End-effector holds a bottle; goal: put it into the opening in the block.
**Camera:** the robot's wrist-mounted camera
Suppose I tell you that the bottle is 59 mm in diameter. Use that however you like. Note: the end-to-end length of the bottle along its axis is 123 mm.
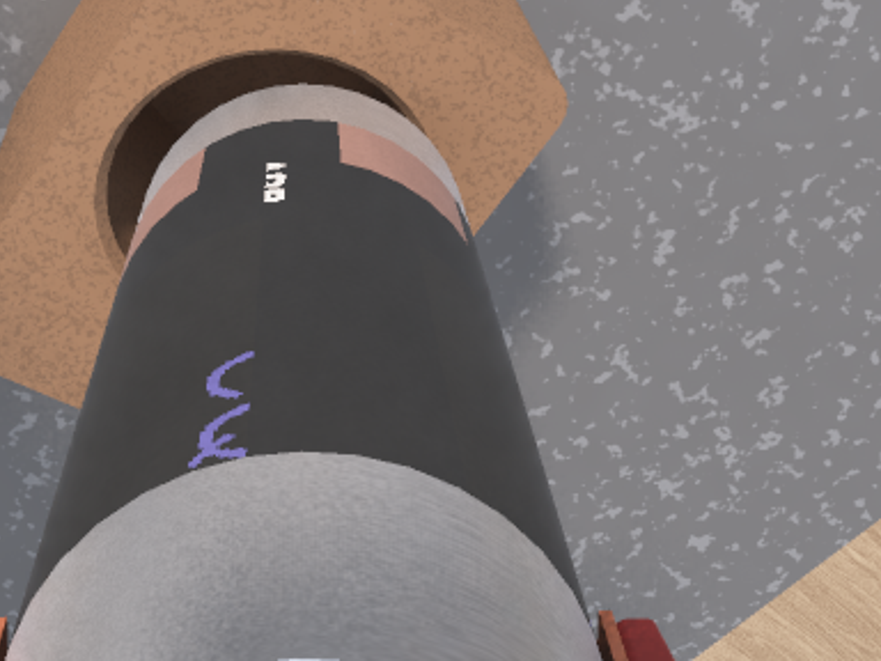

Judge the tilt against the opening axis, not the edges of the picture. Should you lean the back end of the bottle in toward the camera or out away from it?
away
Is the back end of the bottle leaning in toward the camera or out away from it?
toward
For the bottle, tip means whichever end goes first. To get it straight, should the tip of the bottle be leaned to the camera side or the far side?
Lean it 10.8° to the camera side.
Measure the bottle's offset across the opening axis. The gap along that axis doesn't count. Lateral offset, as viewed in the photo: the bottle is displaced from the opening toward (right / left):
Right
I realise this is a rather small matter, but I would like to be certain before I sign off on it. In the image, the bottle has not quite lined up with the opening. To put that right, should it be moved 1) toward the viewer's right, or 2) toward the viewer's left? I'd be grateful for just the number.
2
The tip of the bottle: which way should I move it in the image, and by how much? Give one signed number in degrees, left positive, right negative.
2.9°
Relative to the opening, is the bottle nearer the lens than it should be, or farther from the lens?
Farther
